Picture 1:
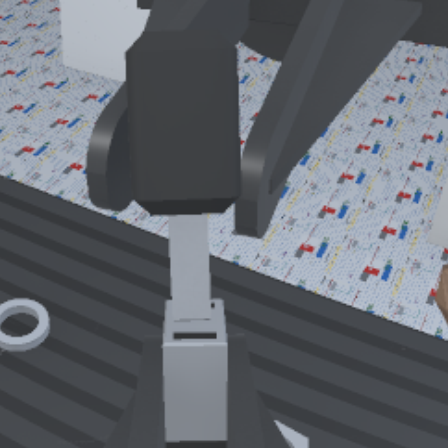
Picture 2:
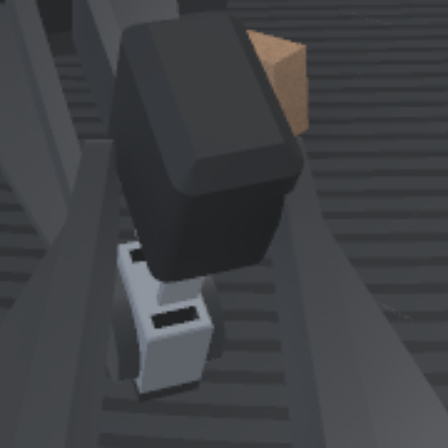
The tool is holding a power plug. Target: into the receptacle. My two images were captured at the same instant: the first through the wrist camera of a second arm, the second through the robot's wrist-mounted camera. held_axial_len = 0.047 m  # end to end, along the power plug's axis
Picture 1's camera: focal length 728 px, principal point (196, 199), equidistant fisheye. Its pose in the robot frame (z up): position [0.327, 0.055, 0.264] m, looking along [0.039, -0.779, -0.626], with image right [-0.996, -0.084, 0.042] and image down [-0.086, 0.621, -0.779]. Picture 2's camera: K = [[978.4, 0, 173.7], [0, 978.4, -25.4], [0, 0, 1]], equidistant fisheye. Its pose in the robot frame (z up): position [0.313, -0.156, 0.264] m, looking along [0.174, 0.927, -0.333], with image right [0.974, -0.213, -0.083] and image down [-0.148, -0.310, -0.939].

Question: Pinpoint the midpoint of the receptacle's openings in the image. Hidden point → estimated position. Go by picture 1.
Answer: (194, 319)

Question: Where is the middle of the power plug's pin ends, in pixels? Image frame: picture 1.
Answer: (191, 307)

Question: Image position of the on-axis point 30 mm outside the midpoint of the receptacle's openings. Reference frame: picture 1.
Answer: (192, 154)

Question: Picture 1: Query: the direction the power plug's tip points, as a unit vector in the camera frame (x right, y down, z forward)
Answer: [0.04, 0.98, 0.19]

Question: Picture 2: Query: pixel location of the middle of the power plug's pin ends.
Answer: (164, 264)

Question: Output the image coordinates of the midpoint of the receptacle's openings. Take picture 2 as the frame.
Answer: (163, 284)

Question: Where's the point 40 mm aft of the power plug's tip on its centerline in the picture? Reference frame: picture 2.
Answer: (204, 115)

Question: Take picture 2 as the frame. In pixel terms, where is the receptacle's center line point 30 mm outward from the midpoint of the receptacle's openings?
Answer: (180, 171)

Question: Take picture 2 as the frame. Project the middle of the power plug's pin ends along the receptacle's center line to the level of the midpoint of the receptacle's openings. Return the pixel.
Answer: (163, 275)

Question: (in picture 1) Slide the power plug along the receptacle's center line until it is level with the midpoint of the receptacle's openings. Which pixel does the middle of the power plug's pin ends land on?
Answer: (192, 323)

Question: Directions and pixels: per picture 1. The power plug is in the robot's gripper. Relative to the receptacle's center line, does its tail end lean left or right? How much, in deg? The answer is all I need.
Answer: left, 1°

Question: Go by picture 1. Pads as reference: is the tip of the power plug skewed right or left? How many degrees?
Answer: right, 9°

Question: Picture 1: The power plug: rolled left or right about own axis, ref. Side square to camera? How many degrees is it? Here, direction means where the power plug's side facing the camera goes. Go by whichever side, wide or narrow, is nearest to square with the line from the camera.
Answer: 0°

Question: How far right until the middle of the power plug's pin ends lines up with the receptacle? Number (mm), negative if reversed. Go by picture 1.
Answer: 0.5

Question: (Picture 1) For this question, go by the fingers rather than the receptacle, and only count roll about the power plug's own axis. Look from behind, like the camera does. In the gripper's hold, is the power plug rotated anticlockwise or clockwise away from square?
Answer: It's rotated anticlockwise by 17 degrees.

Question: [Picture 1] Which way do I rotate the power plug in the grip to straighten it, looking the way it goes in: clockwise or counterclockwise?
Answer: clockwise

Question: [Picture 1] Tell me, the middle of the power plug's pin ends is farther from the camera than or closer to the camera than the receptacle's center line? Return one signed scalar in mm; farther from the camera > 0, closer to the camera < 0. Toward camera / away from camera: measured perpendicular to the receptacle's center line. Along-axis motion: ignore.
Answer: -1.7

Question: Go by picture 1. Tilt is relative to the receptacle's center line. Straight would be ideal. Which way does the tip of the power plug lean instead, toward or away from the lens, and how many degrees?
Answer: Toward the lens, 5°

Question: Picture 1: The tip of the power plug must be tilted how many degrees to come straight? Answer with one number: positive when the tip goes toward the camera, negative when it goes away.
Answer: -5°

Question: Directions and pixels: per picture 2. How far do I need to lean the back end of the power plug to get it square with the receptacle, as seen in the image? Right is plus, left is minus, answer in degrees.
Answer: -3°

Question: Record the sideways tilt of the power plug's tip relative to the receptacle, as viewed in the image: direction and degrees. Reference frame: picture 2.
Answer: Left, 3°
